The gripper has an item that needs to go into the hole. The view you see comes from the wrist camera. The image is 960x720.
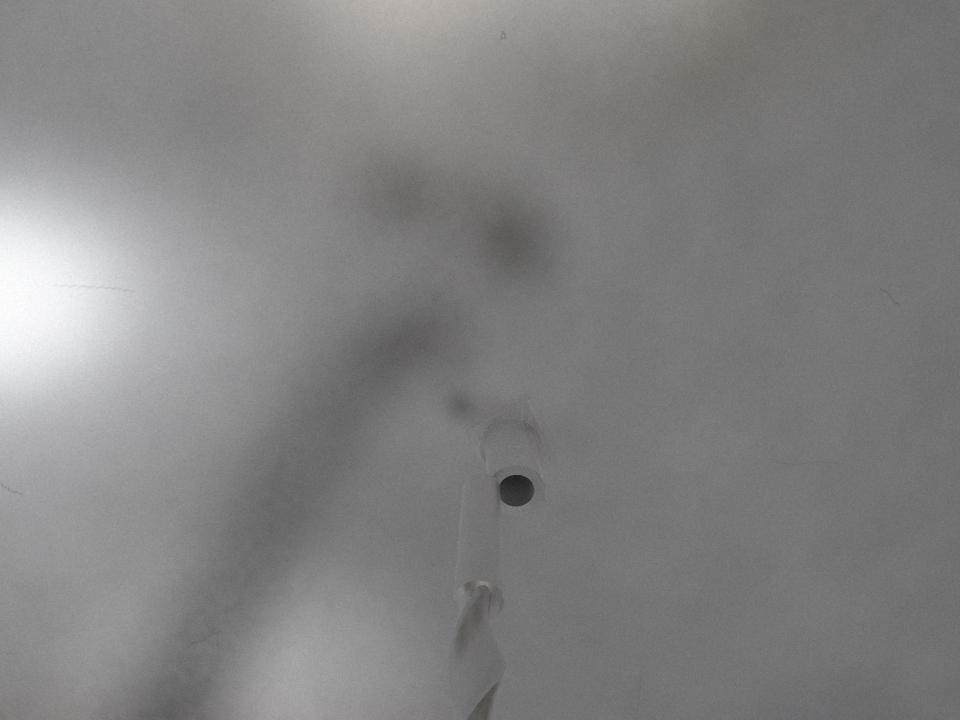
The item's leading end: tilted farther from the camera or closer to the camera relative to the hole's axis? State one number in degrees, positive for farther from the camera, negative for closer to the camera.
1.8
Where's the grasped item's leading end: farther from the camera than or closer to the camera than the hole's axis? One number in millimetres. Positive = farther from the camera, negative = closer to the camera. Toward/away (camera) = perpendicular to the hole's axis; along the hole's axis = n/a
-4.8
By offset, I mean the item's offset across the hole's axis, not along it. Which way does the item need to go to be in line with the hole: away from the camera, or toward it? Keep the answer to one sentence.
It needs to go away from the camera.
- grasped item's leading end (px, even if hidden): (481, 487)
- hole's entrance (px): (516, 490)
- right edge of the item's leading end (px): (496, 486)
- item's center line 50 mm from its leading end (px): (478, 606)
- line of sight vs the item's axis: 30.2°
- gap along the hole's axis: 4.5 mm
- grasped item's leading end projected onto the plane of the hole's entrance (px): (481, 479)
